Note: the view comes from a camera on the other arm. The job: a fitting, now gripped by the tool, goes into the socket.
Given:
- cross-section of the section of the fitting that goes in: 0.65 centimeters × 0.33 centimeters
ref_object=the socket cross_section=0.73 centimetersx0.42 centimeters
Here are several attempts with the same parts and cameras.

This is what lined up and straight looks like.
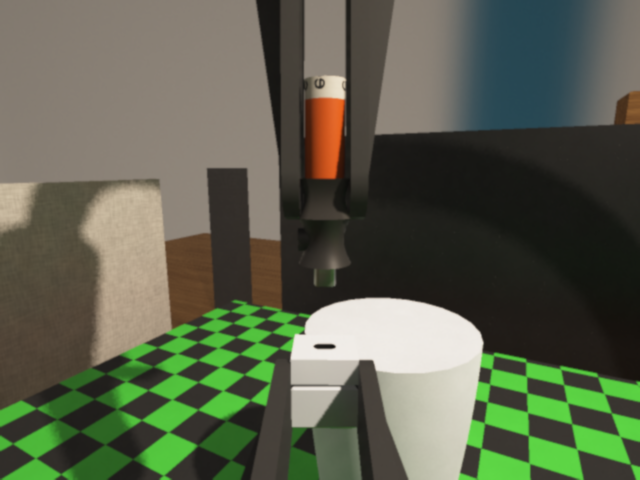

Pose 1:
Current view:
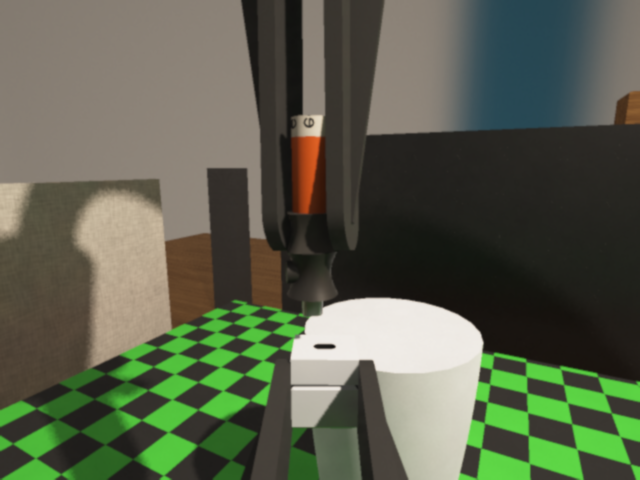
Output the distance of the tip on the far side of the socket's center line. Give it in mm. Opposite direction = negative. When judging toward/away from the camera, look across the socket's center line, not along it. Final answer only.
1

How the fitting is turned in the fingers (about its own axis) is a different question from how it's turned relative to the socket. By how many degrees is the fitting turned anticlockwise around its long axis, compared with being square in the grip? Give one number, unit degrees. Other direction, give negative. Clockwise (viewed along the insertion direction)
25

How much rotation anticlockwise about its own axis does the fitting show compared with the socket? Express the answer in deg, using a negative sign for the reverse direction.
11

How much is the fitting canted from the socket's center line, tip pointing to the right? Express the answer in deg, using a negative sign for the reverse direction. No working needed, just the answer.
0

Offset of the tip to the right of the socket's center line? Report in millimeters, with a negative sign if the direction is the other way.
-4

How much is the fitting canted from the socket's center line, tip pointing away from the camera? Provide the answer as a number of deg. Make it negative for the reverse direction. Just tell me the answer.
0
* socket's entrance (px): x=324, y=346

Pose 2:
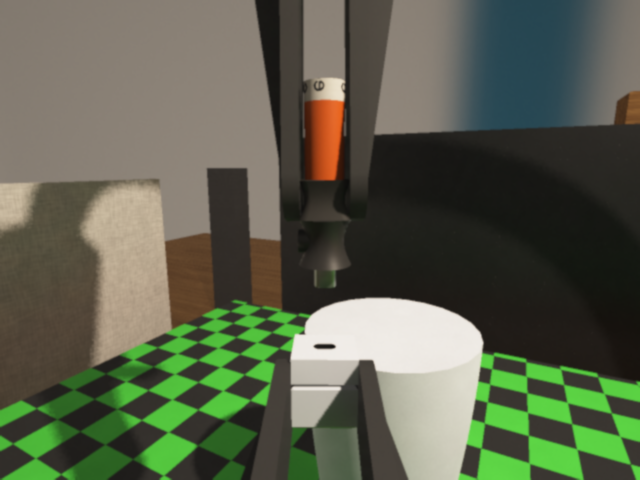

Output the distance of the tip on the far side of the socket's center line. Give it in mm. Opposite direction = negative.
0

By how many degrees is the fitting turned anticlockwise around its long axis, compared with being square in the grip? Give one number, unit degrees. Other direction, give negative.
0

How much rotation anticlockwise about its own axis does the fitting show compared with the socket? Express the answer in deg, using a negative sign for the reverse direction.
0

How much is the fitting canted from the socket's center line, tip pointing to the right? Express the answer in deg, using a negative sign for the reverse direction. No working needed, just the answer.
0

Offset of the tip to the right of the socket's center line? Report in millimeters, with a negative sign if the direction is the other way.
0

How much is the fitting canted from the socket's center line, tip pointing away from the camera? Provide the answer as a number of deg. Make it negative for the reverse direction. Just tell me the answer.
0
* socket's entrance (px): x=324, y=346

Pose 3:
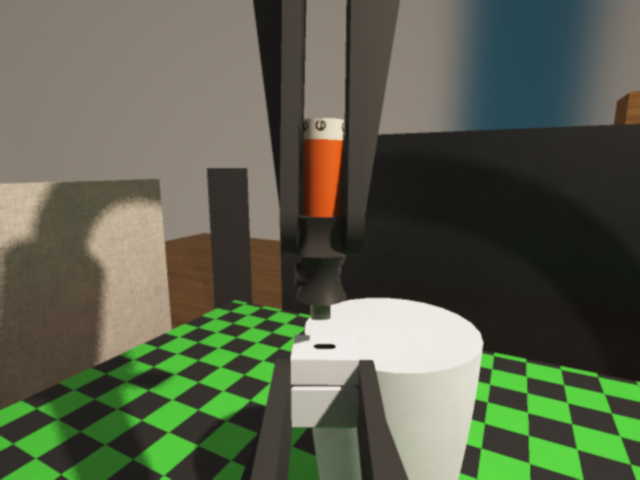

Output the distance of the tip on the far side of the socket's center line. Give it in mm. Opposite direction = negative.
0

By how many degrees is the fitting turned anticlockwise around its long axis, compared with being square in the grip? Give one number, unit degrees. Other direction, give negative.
7

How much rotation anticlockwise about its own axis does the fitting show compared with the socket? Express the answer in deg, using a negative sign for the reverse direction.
7

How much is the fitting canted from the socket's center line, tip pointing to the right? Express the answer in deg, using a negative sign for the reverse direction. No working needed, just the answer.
-1

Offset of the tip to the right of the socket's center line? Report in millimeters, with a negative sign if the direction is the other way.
-1

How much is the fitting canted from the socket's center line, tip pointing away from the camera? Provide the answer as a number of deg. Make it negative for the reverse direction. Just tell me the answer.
0
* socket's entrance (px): x=324, y=346

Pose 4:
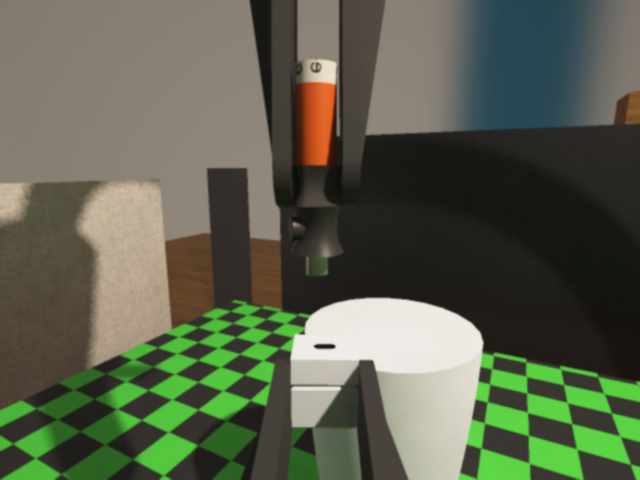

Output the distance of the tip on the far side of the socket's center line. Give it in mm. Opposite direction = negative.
-1

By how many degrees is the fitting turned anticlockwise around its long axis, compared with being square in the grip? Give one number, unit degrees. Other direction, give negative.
17

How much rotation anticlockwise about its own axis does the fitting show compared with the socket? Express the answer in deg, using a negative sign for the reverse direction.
17

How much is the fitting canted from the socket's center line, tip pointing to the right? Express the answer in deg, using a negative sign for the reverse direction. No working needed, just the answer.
0

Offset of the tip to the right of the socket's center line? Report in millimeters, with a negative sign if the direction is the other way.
-2

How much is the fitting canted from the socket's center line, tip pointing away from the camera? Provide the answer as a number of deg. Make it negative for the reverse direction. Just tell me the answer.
0
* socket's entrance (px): x=324, y=346

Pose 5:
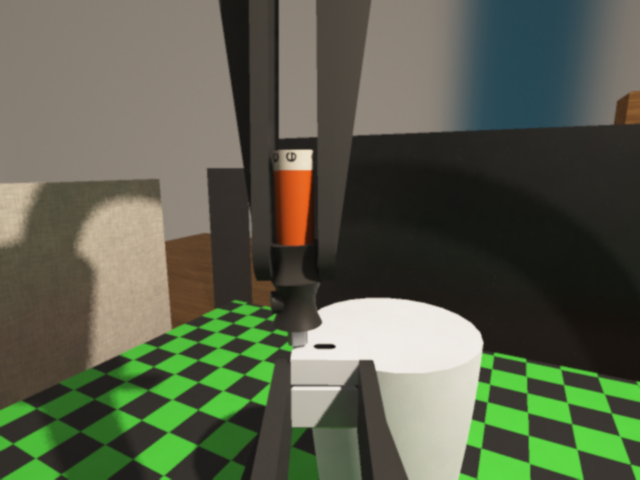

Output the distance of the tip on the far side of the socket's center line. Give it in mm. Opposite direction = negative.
0

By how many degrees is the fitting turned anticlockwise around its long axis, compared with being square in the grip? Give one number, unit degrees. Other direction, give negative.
14

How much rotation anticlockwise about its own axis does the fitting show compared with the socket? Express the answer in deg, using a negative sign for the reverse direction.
14

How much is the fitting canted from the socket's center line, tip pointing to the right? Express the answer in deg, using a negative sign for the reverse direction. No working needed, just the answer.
1

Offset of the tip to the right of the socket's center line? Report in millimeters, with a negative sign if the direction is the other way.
-8

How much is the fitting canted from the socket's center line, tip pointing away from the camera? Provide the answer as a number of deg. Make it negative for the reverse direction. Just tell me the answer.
-1
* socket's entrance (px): x=324, y=346

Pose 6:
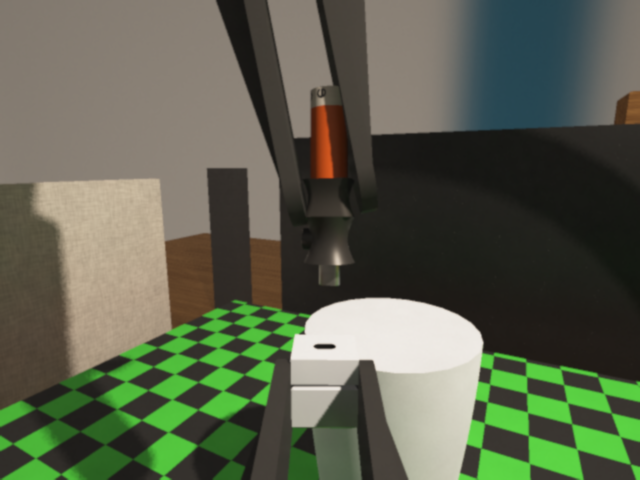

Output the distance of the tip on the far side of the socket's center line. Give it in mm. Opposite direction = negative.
2

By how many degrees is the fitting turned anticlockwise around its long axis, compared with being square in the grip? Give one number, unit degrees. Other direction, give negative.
-11

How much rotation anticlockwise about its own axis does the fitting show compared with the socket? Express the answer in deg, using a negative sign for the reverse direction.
-12

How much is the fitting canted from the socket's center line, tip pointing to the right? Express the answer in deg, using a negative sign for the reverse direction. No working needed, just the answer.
0

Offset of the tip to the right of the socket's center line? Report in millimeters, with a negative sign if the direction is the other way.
1

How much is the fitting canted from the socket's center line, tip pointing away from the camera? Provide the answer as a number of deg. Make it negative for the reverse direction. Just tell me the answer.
-8
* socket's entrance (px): x=324, y=346

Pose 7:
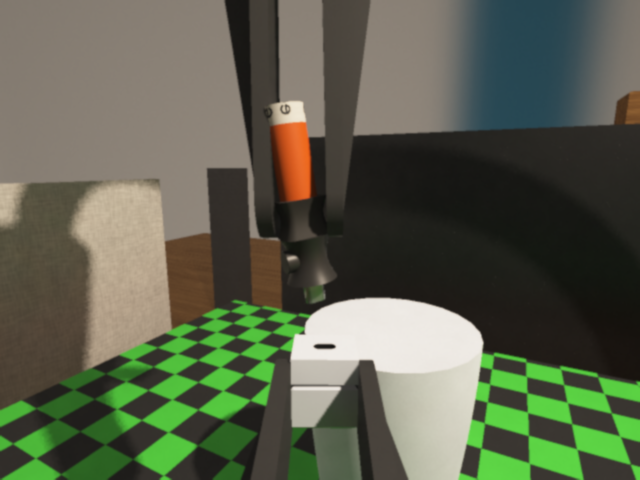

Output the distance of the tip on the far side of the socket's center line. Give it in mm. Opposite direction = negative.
2

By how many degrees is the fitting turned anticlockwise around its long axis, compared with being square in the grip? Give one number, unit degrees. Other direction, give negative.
27

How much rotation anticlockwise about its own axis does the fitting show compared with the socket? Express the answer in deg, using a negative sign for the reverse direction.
27

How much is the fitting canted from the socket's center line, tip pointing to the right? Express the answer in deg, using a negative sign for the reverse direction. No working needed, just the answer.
9

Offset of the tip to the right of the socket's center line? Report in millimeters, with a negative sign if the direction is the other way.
-3

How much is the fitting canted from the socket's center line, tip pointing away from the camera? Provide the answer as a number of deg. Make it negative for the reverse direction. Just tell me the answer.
0
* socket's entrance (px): x=324, y=346
